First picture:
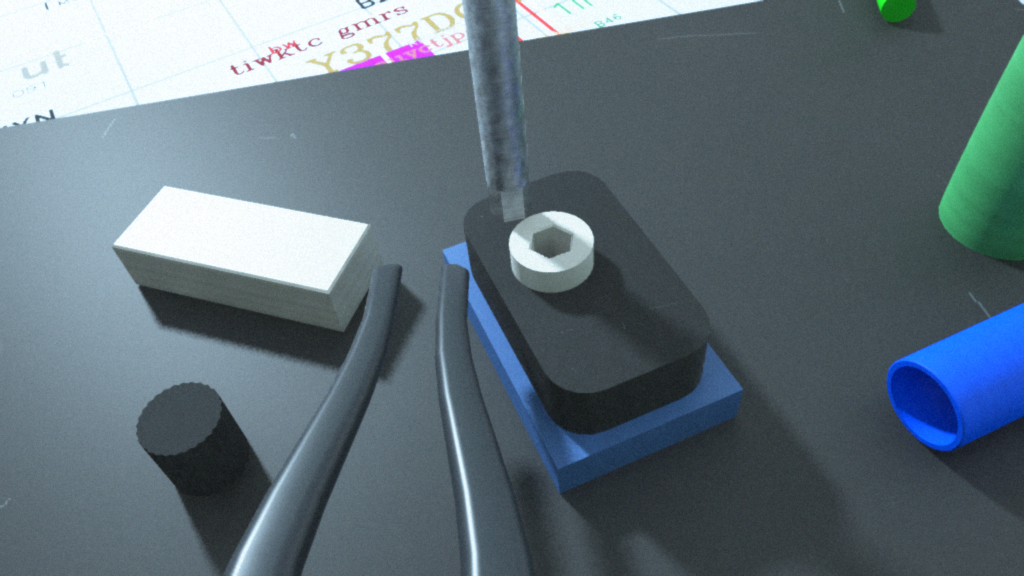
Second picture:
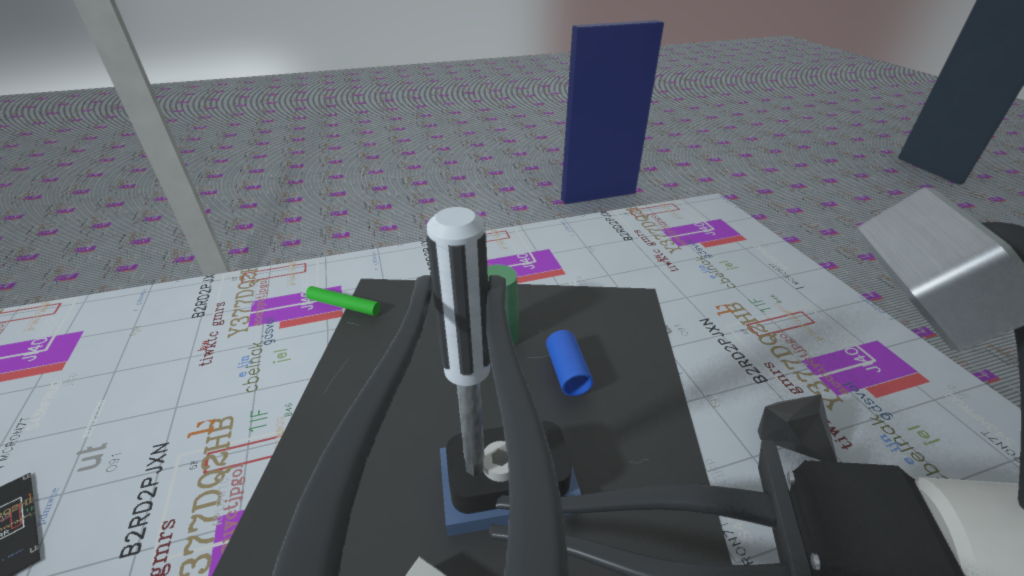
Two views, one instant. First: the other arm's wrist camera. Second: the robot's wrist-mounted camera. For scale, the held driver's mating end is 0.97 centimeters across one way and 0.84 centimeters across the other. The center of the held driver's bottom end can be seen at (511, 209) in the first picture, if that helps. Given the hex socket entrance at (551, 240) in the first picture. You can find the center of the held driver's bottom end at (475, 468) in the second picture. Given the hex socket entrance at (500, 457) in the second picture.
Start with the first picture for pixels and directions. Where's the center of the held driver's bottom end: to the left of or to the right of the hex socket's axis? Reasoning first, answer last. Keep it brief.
Bottom at (511, 209), hex socket at (551, 240)
Gap along the axis ≈ 0.1 mm
Pushed straight in, it lands at (511, 210)
Its miss has a component of 36.9 px to the left
Scale that way ≈ 4.42 px/mm
Offset = 36.9 / 4.42 = 8.3 mm
Answer: Left

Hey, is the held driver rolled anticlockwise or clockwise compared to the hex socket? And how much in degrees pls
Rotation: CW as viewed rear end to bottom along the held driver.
Clockwise, 12 deg

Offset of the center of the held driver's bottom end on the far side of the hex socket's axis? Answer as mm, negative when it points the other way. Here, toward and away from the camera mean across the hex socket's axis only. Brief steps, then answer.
The first picture: bottom at (511, 209), hex socket at (551, 240)
The second picture: bottom at (475, 468), hex socket at (500, 457)
Let g be the gap along the axis, d the offset away from the first picture's camera, and s the offset to the right in the first picture
s ≈ -8.4 mm
In the first picture it looks 7.7 mm out along the axis: 0.7 g + 0.72 d + 0.02 s = 7.7
In the second picture it looks -12.5 mm across the axis (right is positive): -0.98 d + 0.22 s = -12.5
Solving: g = 0.1 mm, d = 10.9 mm
Answer: 10.9

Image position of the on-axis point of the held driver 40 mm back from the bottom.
(495, 59)

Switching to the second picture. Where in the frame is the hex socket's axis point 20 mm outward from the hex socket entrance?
(499, 432)

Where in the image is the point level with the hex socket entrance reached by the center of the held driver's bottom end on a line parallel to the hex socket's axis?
(475, 468)
